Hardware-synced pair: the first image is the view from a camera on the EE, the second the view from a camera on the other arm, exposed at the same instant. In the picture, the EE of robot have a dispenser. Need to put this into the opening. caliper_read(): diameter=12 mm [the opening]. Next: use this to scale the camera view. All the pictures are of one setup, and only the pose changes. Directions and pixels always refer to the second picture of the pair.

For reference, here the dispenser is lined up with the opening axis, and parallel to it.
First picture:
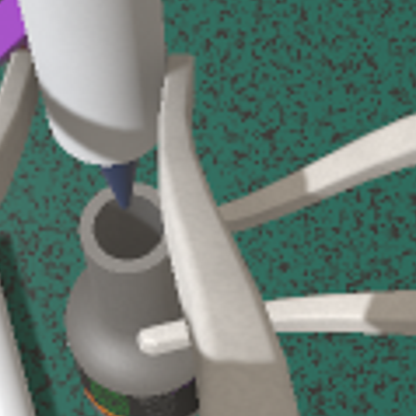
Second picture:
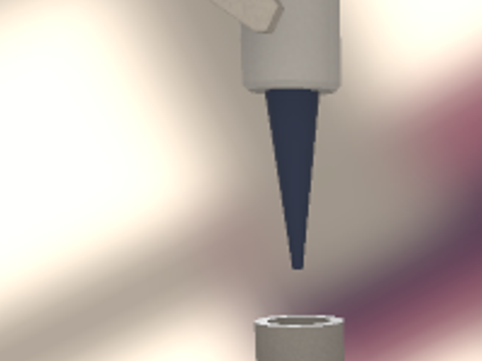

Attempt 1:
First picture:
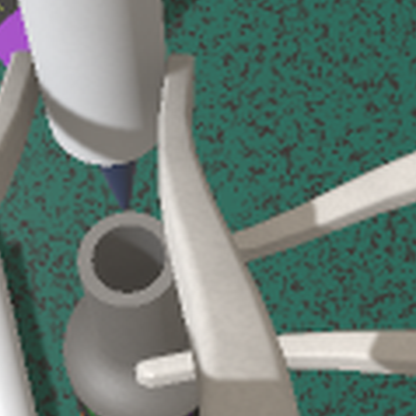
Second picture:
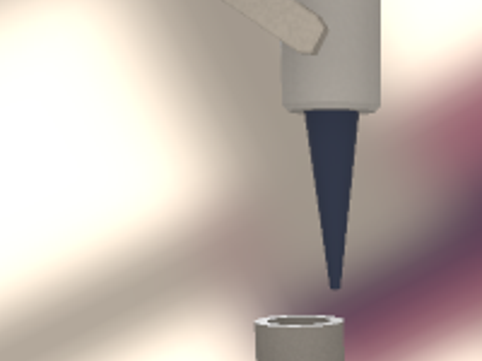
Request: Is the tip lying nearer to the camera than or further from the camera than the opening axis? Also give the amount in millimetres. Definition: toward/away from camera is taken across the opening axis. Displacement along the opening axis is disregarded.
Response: 2 mm nearer
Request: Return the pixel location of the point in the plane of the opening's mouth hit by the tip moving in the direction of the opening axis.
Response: [335, 321]

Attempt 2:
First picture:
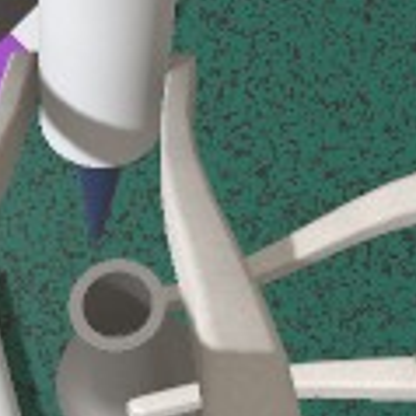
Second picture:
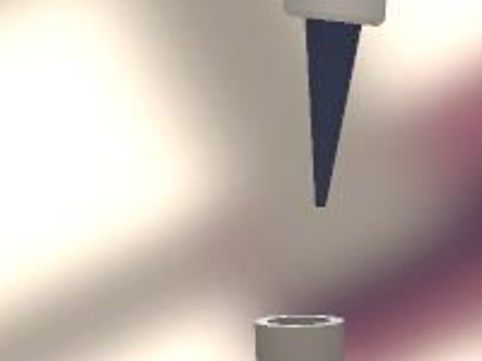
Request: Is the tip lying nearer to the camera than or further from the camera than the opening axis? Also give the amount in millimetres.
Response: 0 mm
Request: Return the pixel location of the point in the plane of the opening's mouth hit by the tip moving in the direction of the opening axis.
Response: [323, 320]
